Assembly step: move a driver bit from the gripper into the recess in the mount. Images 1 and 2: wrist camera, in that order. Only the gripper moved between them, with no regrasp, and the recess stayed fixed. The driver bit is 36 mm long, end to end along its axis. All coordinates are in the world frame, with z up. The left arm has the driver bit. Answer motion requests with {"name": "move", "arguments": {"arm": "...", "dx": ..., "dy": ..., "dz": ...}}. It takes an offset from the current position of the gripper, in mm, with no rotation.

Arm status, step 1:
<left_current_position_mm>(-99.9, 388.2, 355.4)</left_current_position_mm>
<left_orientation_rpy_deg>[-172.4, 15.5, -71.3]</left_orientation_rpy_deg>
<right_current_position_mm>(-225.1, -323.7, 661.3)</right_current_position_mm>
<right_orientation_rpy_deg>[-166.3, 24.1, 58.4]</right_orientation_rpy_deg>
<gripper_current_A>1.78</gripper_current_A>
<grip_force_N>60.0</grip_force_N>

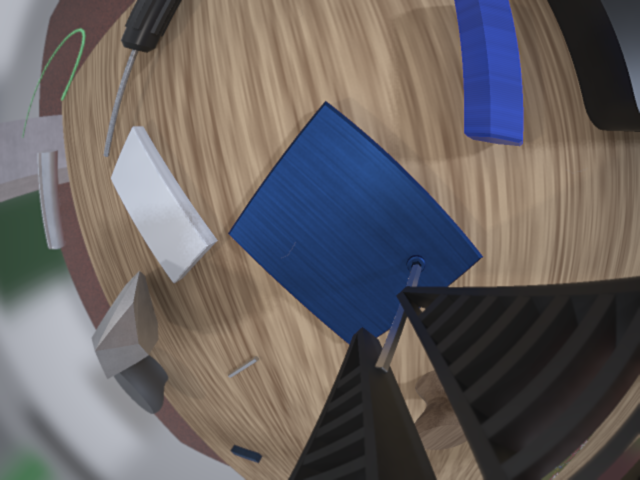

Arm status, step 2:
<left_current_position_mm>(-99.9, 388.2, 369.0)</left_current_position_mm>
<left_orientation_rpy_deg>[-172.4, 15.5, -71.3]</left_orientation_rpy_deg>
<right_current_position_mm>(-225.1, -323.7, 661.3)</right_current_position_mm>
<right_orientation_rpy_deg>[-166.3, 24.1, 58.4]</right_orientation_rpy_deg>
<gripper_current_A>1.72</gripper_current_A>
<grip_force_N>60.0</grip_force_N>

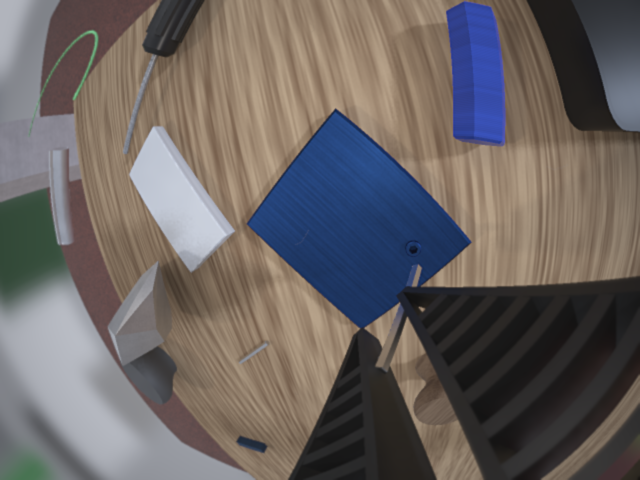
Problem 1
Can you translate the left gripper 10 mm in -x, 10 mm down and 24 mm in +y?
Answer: {"name": "move", "arguments": {"arm": "left", "dx": -10.0, "dy": 24.0, "dz": -10.0}}

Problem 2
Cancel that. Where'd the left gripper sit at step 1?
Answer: (-99.9, 388.2, 355.4)
